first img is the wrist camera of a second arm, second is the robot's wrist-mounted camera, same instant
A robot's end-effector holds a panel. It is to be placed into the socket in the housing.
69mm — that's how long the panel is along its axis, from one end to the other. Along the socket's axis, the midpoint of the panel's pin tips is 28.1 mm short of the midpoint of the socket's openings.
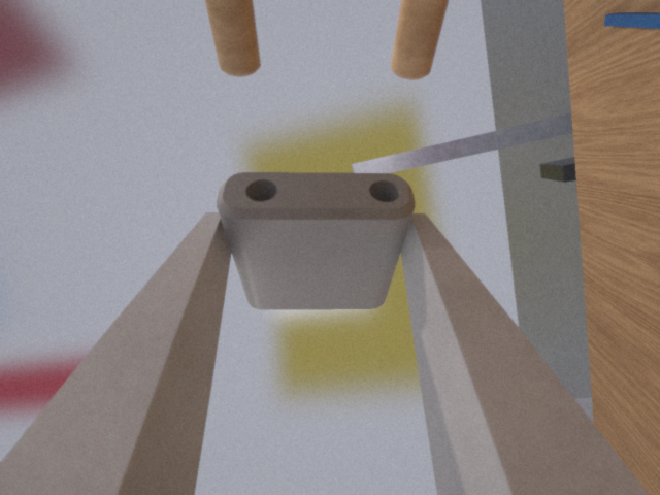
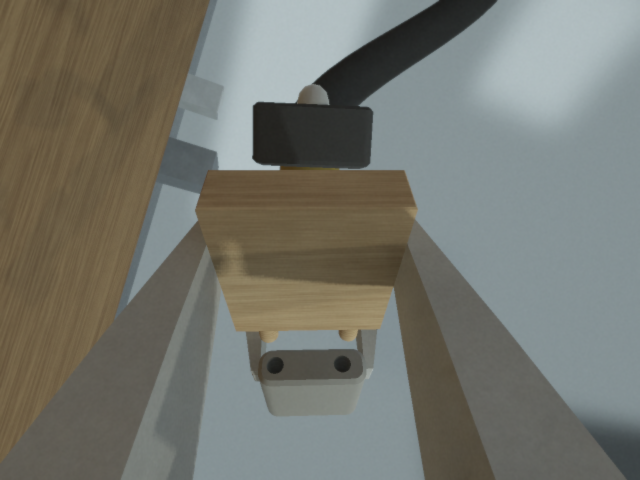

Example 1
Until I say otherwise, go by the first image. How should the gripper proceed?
It's lined up and straight, so guide it straight in.
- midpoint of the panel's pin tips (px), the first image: (326, 70)
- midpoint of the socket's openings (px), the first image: (323, 190)
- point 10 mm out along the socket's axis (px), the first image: (324, 156)
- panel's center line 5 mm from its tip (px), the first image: (326, 38)
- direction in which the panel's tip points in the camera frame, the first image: [-0.03, 0.61, 0.79]
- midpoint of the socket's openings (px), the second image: (308, 364)
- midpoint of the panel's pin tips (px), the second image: (308, 334)
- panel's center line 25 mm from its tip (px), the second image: (308, 297)
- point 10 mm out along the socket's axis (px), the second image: (308, 354)
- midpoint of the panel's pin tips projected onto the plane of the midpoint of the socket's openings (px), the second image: (308, 364)
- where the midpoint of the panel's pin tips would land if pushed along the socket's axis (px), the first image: (323, 190)
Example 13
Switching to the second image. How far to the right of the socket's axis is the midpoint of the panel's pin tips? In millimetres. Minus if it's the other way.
0.0
